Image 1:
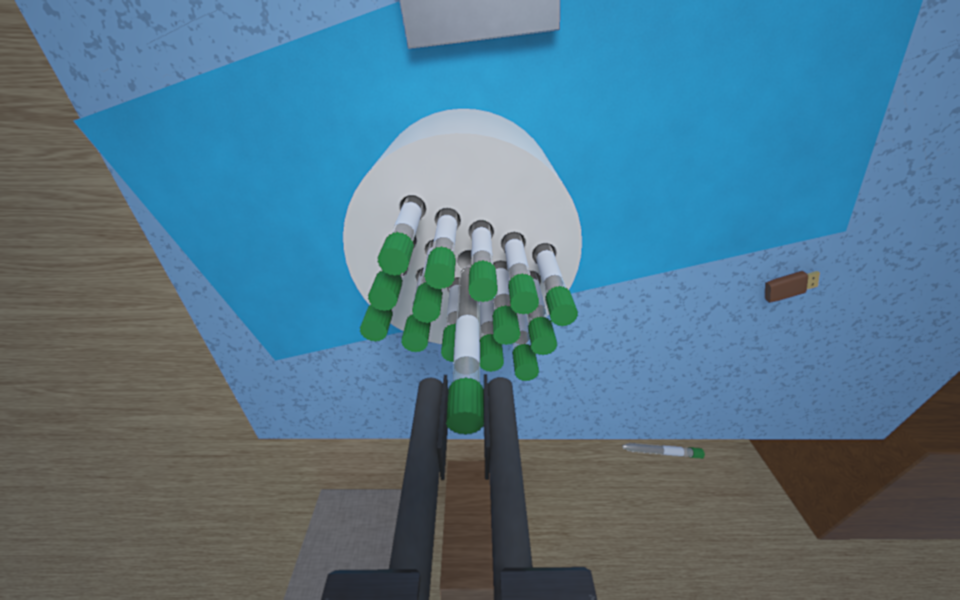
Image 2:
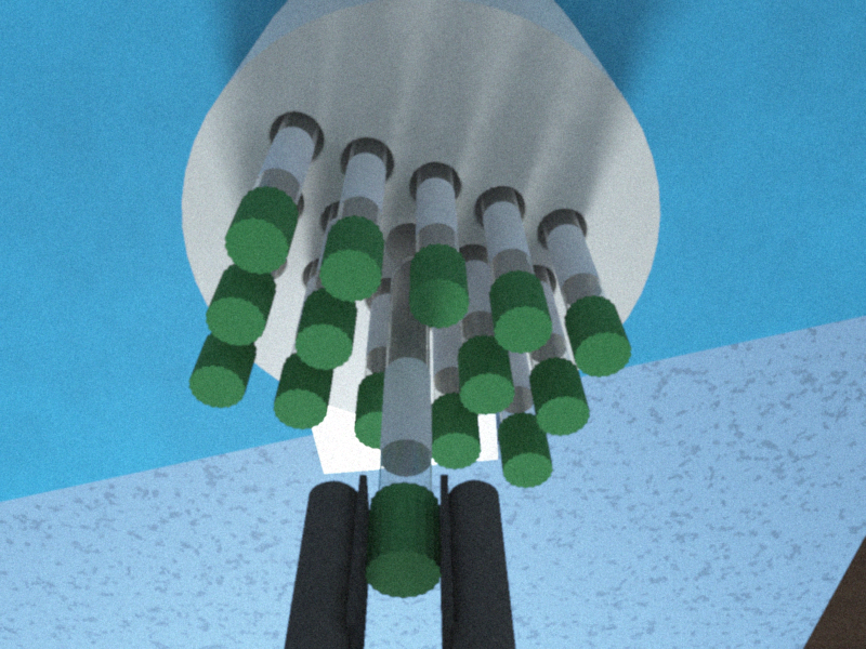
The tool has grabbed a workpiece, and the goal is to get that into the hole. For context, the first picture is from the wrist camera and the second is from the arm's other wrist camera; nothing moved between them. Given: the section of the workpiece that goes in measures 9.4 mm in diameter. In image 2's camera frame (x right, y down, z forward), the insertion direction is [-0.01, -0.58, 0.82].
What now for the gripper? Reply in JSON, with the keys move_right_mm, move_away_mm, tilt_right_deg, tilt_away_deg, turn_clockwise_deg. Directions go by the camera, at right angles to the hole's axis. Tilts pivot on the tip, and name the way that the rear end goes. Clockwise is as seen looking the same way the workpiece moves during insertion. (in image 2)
{"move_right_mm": 0.0, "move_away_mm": -0.5, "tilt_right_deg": 0, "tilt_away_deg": 0, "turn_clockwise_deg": 0}
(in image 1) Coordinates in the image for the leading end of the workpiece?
x=469, y=266
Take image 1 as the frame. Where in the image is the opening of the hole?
x=469, y=261
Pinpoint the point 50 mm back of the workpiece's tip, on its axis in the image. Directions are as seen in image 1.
x=467, y=328
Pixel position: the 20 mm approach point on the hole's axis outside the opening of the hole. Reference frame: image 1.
x=468, y=281
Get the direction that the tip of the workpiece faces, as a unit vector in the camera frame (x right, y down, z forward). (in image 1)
[-0.01, -0.58, 0.81]
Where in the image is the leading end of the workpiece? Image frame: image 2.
x=410, y=259
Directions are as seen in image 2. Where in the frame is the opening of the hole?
x=410, y=245
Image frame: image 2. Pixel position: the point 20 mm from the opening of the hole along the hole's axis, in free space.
x=409, y=286
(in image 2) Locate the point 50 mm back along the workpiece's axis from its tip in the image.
x=407, y=383
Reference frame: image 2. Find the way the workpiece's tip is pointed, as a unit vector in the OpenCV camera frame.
[-0.01, -0.58, 0.82]
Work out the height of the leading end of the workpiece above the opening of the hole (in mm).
6.6 mm
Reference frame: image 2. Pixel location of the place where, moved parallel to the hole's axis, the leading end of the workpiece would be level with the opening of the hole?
x=410, y=247
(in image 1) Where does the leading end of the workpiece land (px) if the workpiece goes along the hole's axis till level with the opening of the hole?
x=469, y=260
